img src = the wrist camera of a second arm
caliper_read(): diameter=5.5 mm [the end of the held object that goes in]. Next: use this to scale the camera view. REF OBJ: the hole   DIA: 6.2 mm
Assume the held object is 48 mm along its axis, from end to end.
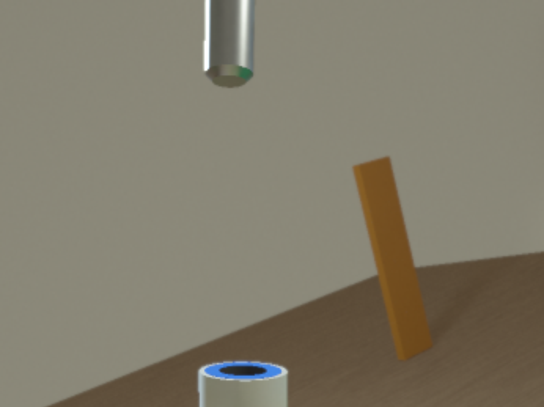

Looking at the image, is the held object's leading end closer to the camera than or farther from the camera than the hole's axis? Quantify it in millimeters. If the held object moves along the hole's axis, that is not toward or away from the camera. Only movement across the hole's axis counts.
2.8 mm closer

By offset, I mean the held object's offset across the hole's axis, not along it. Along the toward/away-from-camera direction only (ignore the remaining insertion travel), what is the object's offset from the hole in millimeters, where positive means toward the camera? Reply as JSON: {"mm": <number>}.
{"mm": 2.8}

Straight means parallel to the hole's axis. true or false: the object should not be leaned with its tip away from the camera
false

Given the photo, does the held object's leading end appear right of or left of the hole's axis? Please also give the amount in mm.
1.9 mm left

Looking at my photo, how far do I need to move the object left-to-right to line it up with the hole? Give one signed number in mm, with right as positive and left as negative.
+1.9 mm
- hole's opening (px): (243, 370)
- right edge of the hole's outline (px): (267, 370)
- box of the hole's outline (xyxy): [218, 365, 267, 376]
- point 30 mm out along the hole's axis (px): (245, 122)
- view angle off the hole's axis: 78°
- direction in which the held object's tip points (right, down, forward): [-0.02, 1.00, 0.03]
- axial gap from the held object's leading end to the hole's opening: 34.1 mm
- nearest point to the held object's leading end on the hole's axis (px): (245, 85)
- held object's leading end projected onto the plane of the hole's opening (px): (227, 375)
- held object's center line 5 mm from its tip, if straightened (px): (229, 33)
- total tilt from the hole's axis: 11°
